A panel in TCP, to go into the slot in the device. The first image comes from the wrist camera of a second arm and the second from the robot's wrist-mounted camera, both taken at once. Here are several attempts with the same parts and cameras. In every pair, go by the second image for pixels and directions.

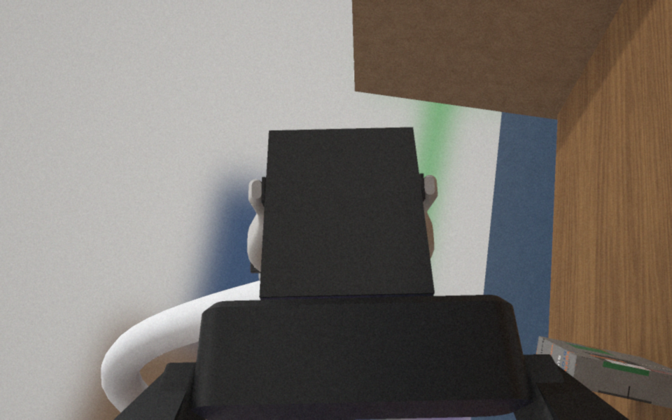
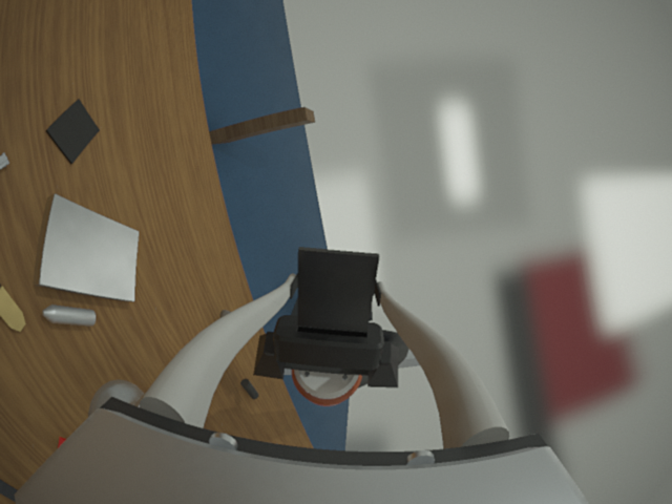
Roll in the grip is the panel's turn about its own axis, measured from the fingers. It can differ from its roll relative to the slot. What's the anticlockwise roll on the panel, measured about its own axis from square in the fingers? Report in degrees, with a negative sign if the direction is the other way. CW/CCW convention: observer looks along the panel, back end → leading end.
0

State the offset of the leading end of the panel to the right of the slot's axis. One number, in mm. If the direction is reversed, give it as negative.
0.0

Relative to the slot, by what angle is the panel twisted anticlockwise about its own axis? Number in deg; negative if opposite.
0

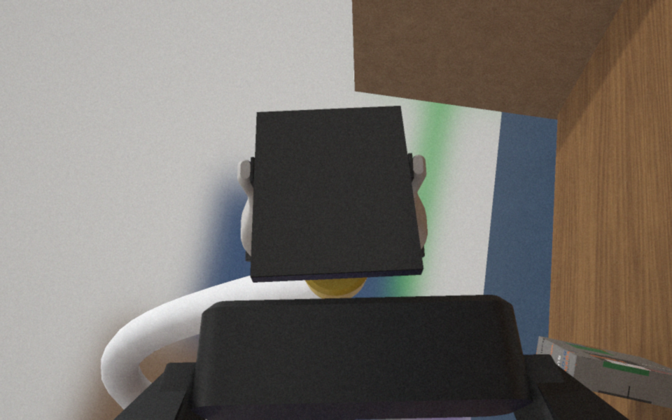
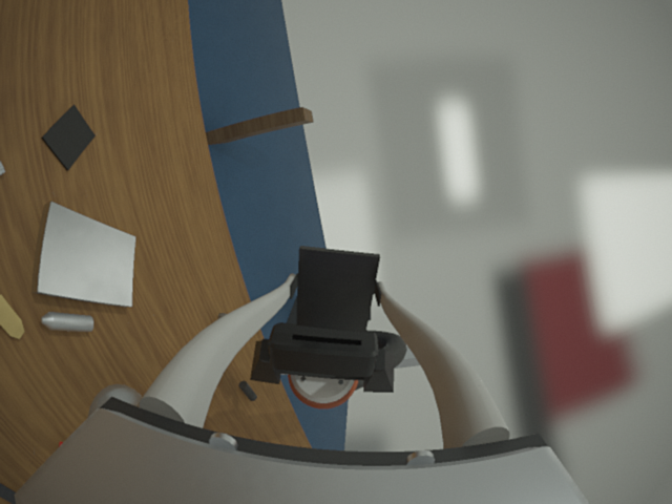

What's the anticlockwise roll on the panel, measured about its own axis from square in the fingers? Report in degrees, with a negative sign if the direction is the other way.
0

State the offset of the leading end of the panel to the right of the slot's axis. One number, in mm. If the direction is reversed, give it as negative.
2.4

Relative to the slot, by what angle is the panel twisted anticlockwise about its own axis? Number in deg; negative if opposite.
0
